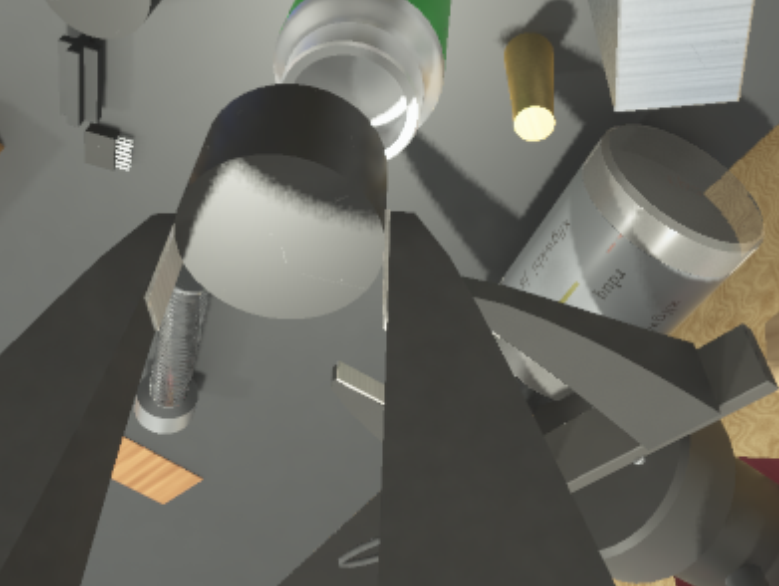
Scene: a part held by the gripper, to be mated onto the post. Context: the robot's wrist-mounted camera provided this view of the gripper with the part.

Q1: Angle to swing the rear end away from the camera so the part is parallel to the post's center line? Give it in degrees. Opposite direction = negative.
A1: 4

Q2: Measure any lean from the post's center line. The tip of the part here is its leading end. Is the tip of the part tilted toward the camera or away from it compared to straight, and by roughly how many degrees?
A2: Away from the camera, 4°

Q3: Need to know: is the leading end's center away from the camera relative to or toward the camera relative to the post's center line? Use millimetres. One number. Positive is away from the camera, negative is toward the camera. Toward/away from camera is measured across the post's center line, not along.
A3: 4.8

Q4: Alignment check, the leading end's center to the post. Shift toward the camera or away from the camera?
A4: Toward

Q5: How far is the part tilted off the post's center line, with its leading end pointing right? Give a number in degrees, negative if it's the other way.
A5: -4

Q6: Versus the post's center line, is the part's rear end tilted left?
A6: No

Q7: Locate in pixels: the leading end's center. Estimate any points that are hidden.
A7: (296, 166)

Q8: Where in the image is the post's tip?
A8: (348, 109)

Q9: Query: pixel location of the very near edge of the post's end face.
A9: (367, 49)

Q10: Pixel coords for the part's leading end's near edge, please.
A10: (318, 87)

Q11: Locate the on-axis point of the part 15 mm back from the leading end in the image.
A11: (287, 210)

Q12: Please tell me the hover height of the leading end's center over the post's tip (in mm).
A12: 18.4 mm

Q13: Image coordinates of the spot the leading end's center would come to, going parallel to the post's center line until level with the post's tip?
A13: (312, 118)

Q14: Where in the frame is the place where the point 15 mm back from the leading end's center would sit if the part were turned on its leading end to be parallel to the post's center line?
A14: (280, 213)
